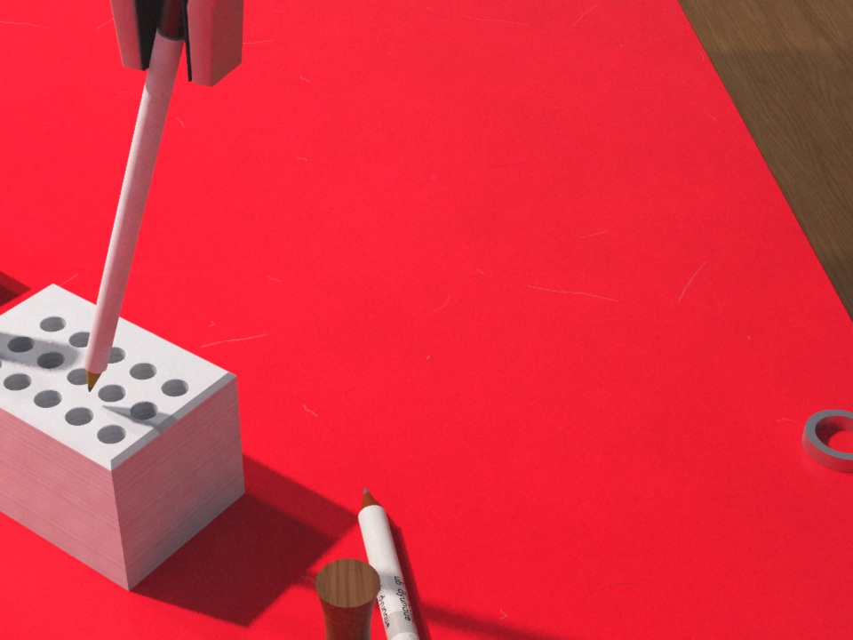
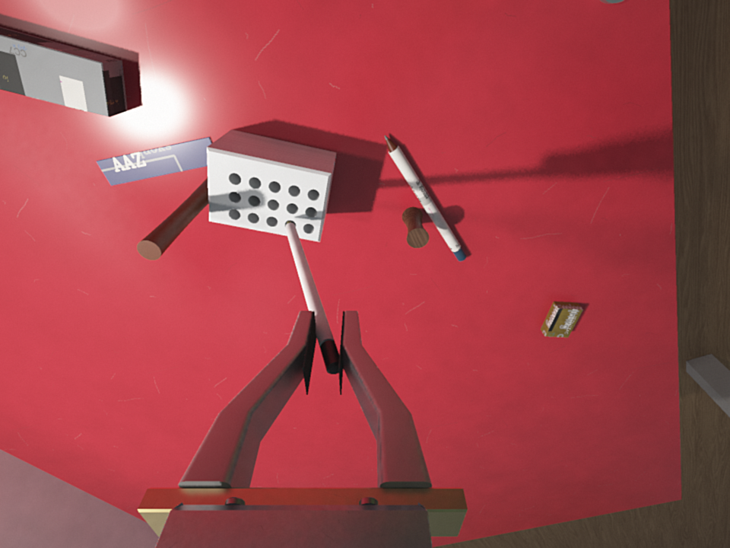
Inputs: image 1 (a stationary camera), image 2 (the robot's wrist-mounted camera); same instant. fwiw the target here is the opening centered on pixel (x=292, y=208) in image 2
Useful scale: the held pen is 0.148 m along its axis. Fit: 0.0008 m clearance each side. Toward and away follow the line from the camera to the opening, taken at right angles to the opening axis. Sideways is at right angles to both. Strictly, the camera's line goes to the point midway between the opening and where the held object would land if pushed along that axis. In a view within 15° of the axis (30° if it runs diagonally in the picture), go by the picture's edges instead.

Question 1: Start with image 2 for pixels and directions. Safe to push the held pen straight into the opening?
Not yet. Swing the held pen's back end 15.3° left and 8.6° away from the camera, pivoting on its leading end. Move the held pen 7.7 mm toward the camera. Then slide it straight in.
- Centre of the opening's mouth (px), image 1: (112, 392)
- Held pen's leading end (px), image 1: (89, 391)
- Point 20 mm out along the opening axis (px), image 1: (105, 342)
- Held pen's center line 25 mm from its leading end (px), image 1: (102, 335)
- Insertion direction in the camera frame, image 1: [-0.03, 0.80, 0.60]
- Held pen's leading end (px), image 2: (288, 220)
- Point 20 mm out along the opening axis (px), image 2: (287, 220)
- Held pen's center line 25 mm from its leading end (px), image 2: (292, 235)
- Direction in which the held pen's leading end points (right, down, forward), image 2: [-0.30, -0.53, 0.80]
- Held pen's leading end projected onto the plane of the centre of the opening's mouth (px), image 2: (289, 217)
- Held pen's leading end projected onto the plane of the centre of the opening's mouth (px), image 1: (91, 403)
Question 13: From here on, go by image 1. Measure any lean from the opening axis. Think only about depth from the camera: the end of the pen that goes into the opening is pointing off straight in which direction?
Away from the camera
